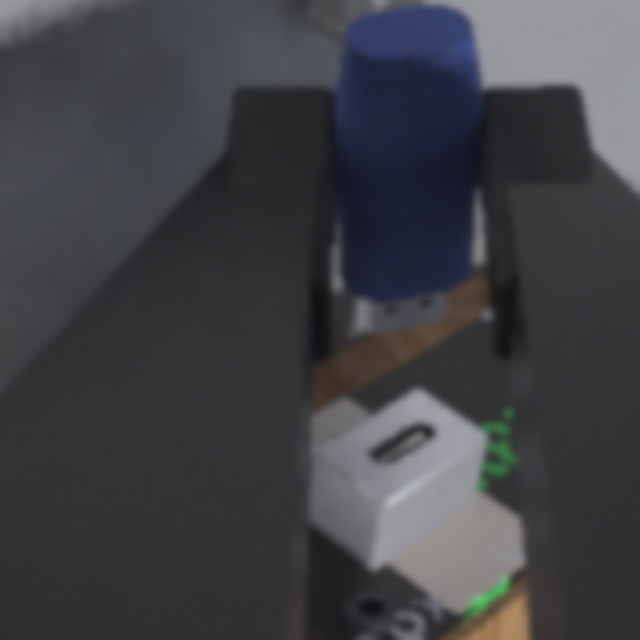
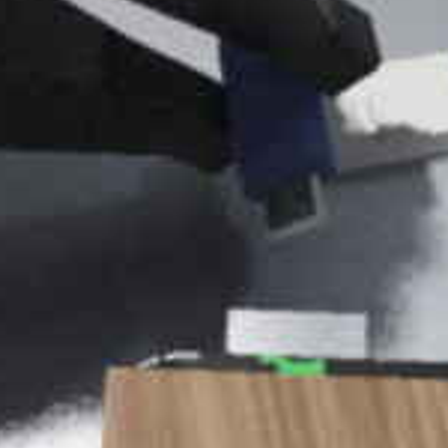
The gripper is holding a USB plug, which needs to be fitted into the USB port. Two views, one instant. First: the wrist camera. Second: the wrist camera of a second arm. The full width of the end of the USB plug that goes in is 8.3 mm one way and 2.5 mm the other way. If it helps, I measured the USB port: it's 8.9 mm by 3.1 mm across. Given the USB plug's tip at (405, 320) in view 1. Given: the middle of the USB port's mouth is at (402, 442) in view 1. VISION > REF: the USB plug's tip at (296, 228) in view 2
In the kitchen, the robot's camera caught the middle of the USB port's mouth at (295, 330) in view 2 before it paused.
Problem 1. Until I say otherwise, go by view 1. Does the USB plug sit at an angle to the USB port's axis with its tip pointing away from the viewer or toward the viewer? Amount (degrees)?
8° away
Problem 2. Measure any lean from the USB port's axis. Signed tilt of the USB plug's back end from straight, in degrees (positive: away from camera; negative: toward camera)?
-8°
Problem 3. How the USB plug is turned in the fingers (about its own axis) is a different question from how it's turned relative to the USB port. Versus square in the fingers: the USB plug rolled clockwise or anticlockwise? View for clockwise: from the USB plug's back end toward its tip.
Anticlockwise
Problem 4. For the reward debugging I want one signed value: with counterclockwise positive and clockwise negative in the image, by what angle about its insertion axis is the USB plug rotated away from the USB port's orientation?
-30°
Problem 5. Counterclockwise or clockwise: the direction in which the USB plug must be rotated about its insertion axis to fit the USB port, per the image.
counterclockwise
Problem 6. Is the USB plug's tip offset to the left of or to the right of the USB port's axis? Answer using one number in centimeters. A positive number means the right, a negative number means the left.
-0.18
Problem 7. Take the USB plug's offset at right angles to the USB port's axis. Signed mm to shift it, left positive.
-1.8 mm
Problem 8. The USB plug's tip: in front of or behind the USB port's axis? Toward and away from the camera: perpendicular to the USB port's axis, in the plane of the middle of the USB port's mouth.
Behind
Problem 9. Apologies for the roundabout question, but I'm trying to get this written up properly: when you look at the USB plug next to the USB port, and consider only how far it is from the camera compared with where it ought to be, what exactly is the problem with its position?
It's too far from the camera
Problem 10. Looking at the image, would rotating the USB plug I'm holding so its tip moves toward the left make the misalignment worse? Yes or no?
No
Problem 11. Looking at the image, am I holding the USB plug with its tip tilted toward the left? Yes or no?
No
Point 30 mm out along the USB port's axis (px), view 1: (442, 214)
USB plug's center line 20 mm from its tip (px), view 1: (407, 169)
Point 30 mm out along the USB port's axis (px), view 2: (297, 122)
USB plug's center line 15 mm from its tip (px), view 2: (279, 131)
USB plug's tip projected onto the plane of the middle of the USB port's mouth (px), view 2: (295, 338)
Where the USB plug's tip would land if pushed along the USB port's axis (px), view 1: (386, 430)
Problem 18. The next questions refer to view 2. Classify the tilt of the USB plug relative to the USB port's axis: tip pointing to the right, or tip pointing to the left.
Right
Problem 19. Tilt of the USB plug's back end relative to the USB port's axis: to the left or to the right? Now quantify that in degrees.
9° left
